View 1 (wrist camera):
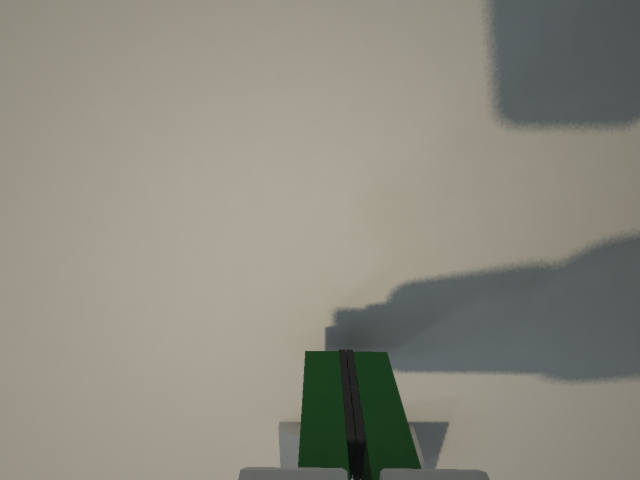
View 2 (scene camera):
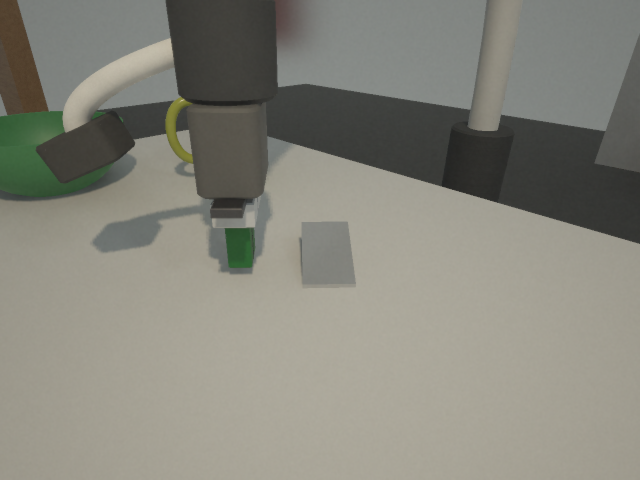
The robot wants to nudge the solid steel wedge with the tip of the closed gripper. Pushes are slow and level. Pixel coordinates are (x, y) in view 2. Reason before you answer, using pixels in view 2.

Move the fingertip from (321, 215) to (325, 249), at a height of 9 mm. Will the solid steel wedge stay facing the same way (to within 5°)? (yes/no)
Center of mass: (325, 251)
The line of the push goes through the center of mass.
That leaves almost no lever to turn it.
Answer: yes
